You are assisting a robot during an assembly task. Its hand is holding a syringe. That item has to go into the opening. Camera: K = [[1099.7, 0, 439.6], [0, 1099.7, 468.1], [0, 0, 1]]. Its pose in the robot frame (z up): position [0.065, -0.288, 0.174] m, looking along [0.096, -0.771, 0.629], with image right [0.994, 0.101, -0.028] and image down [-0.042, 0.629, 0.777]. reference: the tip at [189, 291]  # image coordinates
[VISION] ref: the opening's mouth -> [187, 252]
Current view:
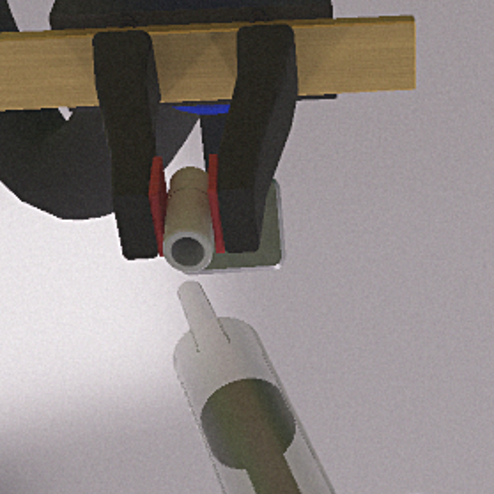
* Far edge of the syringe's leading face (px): [189, 301]
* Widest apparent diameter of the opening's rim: 34 px
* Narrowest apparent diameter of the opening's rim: 29 px
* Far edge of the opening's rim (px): [186, 266]
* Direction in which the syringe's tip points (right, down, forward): [-0.39, -0.65, 0.66]
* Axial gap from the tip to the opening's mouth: 17 mm
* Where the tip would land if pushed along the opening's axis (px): [192, 246]
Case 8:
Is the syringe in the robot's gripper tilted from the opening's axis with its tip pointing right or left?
Left
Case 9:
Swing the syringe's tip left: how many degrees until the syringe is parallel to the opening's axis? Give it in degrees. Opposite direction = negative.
-15.2
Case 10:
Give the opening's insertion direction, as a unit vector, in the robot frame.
[-0.04, -1.00, -0.01]
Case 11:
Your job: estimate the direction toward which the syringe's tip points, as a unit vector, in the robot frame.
[-0.29, -0.95, -0.08]
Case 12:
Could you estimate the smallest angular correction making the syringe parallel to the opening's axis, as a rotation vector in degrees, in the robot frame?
[-4, 0, 15]
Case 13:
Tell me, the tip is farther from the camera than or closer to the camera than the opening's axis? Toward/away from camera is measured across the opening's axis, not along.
Closer
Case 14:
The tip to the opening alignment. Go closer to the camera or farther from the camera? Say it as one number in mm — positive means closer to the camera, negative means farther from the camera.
-1
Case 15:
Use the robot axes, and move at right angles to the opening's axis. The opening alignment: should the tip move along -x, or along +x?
-x
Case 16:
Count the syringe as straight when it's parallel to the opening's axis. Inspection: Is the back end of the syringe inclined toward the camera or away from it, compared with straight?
The back end is inclined 1.8° away from the camera.
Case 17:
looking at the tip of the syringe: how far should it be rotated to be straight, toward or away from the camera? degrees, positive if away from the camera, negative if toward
+1.8°
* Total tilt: 15.3°
